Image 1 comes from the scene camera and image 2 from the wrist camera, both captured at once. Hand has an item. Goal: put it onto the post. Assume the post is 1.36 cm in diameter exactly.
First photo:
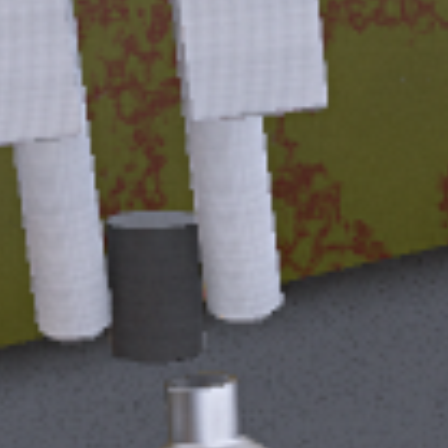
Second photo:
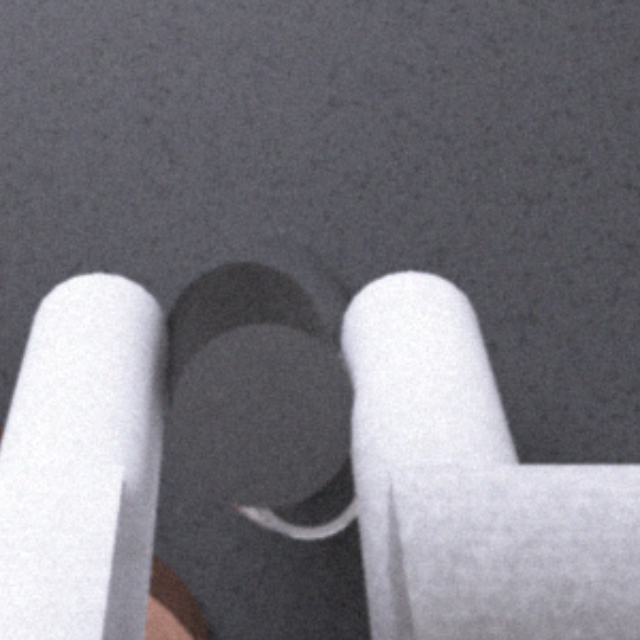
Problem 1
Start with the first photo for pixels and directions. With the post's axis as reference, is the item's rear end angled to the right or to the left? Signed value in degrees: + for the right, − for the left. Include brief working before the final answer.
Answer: Leading end at (157, 352)
20 mm back along its center line: (153, 245)
If it were straight, that would be at (146, 245)
The difference has a component of 6.7 px to the right
At about 5.42 px/mm, that's 6.7 / 5.42 = 1.2 mm
Its rear end leans asin(1.2 / 20) = 3° that way, so its leading end points to the left
=> 3
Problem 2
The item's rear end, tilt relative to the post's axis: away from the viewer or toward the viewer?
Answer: toward
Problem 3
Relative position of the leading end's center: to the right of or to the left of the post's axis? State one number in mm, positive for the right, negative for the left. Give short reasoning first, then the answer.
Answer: Leading end at (157, 352), post at (200, 380)
Gap along the axis ≈ 2.8 mm
Pushed straight on, it lands at (159, 367)
Its miss has a component of 39.4 px to the left
Scale that way ≈ 5.5 px/mm
Offset = 39.4 / 5.5 = 7.2 mm
=> -7.2
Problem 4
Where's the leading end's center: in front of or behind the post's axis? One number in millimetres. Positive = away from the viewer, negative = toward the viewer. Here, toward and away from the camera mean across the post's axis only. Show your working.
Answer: The first photo: leading end at (157, 352), post at (200, 380)
The second photo: leading end at (243, 340), post at (308, 476)
Let g be the gap along the axis, d the offset away from the first photo's camera, and s the offset to the right in the first photo
s ≈ -7.2 mm
In the first photo it looks 5.8 mm out along the axis: 0.98 g + 0.2 d = 5.8
In the second photo it looks -14.8 mm out along the axis: 0.3 g - 0.94 d + 0.18 s = -14.8
Solving: g = 2.8 mm, d = 15.3 mm
=> 15.3
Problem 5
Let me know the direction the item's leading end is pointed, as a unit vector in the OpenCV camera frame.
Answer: [0.04, 1.00, 0.05]
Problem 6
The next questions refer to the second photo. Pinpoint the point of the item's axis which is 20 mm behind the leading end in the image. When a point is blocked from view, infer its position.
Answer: (259, 399)
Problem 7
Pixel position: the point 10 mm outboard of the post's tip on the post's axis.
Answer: (313, 507)
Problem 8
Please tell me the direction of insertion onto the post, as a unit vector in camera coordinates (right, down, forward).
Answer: [0.00, 0.02, 1.00]
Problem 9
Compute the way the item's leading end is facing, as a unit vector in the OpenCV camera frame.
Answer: [-0.06, -0.04, 1.00]
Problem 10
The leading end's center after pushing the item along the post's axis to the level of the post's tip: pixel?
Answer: (243, 334)
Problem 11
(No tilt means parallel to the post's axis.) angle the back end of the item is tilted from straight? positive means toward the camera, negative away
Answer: -3°
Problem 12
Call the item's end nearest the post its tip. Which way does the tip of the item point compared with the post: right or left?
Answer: Left
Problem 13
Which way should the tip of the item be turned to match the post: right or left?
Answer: Right
